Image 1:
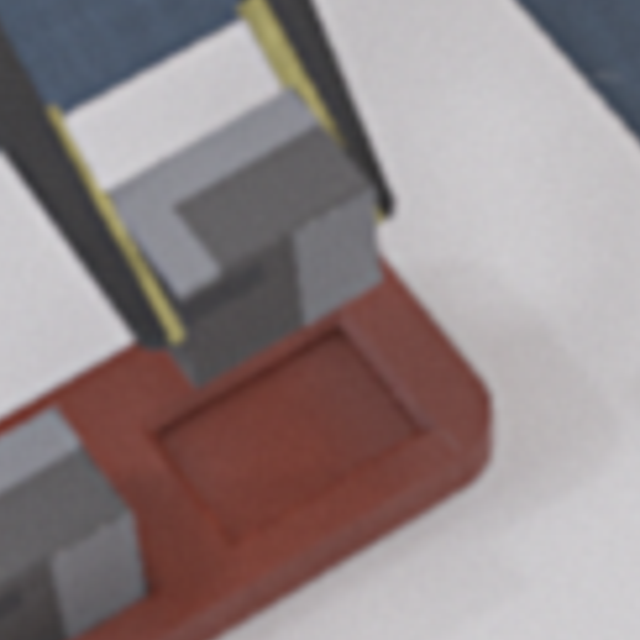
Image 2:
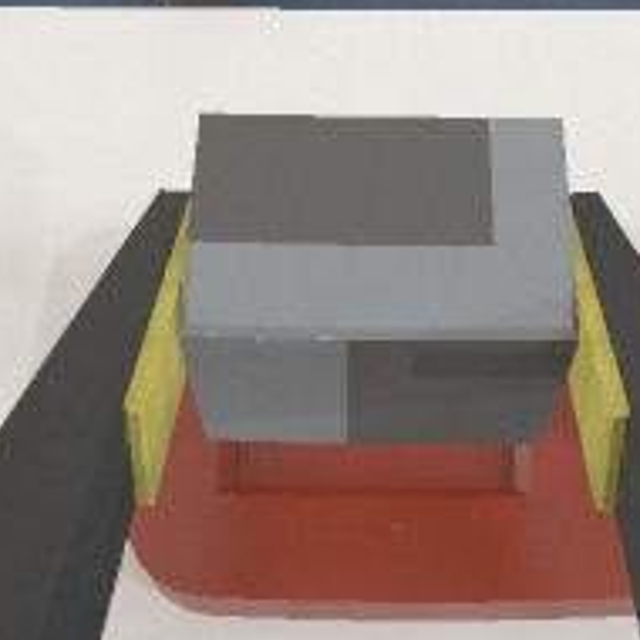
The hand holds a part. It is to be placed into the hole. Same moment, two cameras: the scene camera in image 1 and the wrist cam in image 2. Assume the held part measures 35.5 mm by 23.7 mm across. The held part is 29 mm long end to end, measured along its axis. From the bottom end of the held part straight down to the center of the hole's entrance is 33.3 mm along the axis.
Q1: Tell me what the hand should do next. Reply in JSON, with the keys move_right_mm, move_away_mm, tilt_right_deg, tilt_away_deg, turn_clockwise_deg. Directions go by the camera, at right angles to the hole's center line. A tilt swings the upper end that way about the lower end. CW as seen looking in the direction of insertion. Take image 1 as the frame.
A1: {"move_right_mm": 3.4, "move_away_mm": -6.7, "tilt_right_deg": 1, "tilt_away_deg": 0, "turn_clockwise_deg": 0}
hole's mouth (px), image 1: (287, 424)
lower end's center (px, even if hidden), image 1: (250, 286)
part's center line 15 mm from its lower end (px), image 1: (243, 236)
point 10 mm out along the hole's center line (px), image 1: (283, 393)
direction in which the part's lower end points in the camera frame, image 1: [0.01, 0.56, 0.83]
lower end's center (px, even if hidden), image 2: (375, 346)
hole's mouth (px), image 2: (375, 394)
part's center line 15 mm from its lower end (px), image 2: (377, 286)
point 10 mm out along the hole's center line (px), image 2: (375, 366)
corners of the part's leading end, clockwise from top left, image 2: (229, 255), (523, 259), (532, 439), (215, 435)
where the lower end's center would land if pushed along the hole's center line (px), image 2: (374, 445)
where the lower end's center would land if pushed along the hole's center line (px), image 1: (263, 393)
